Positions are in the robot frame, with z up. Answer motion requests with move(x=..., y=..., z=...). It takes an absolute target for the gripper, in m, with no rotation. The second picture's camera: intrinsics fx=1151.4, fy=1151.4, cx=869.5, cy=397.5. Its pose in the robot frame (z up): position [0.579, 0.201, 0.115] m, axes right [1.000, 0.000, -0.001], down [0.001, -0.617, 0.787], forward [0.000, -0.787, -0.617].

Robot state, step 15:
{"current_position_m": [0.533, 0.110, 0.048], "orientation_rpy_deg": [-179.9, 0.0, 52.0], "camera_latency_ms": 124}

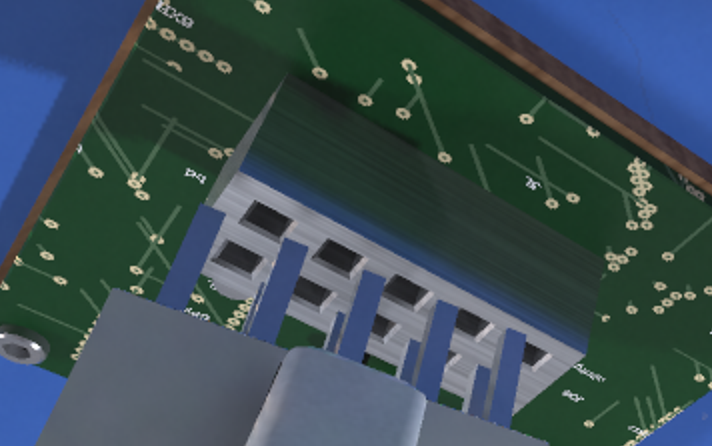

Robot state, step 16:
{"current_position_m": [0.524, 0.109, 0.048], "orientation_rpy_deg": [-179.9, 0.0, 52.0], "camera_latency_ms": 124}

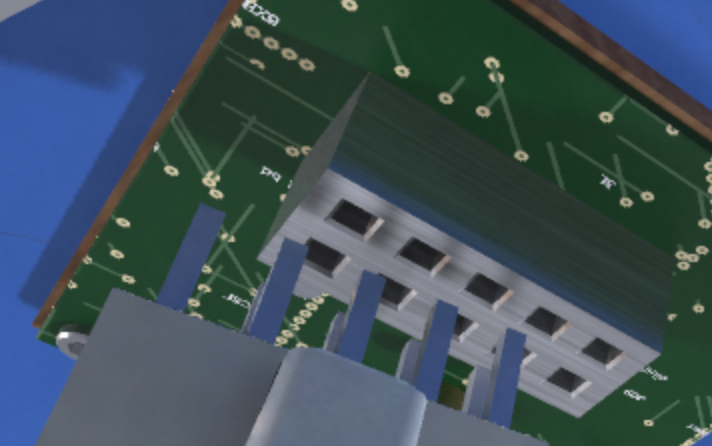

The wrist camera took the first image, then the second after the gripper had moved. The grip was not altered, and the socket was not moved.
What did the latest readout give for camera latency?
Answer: 124 ms
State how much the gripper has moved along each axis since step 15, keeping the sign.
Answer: [-0.009, -0.001, 0.000]
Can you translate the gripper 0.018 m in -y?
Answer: move(x=0.524, y=0.091, z=0.048)
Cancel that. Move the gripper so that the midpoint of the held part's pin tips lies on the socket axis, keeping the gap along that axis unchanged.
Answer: move(x=0.532, y=0.101, z=0.048)
